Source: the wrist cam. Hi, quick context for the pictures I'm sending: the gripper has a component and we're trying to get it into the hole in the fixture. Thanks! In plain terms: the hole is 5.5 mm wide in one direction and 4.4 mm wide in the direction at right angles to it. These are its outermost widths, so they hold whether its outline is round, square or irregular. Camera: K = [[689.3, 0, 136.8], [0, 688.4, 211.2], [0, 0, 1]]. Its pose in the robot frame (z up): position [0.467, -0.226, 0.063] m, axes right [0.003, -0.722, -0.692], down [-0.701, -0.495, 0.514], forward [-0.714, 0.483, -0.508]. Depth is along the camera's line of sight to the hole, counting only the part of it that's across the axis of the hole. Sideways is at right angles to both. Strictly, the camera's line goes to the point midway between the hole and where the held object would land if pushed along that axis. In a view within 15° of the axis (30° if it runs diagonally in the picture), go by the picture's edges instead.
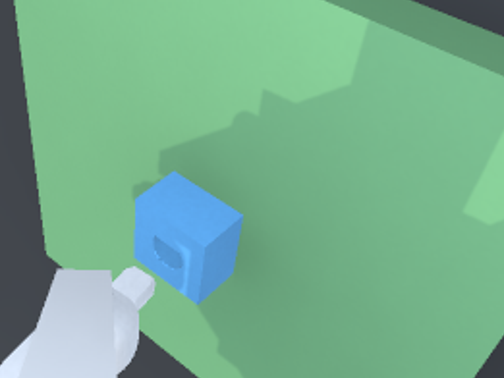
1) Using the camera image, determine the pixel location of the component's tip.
(144, 276)

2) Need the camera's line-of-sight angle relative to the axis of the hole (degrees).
60°

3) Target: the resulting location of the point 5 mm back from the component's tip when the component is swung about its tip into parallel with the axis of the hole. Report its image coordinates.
(118, 297)

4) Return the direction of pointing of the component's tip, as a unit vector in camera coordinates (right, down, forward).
[0.62, -0.62, 0.49]

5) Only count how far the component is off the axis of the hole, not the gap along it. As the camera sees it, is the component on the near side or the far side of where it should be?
the far side

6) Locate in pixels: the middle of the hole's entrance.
(167, 252)

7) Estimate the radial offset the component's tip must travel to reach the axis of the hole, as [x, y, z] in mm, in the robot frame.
[1.5, -0.2, 0.0]

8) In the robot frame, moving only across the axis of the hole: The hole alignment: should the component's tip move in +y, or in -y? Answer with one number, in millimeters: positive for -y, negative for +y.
0.2

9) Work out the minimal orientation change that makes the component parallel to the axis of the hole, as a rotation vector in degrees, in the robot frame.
[-6, 5, 0]

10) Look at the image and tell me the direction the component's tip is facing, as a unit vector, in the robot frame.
[0.08, 0.10, -0.99]

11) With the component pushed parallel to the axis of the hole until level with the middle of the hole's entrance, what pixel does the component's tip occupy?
(165, 259)
